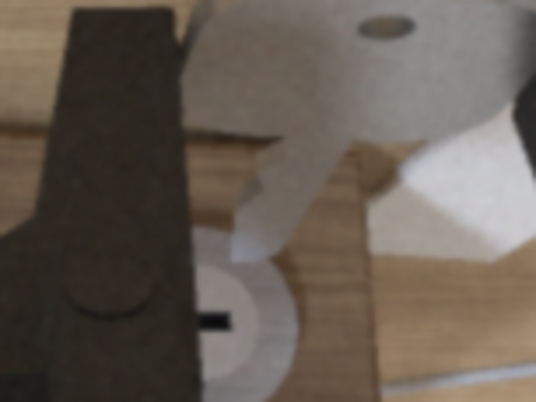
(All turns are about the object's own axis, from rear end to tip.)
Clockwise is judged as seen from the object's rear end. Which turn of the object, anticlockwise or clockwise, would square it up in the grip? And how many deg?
0 degrees
